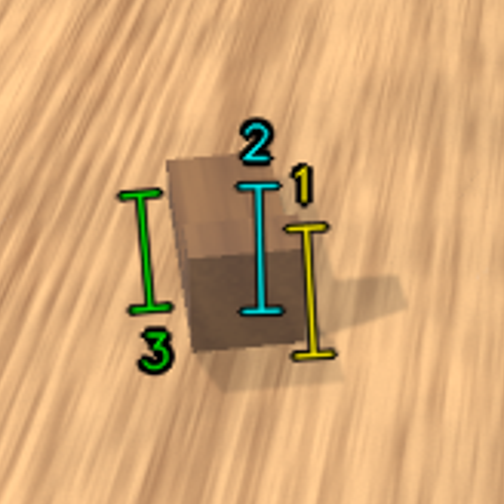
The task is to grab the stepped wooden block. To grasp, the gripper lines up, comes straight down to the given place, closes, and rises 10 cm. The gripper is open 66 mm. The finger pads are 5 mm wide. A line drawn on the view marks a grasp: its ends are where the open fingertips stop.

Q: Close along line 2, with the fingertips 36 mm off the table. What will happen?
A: It's held firmly, and lifts cleanly.
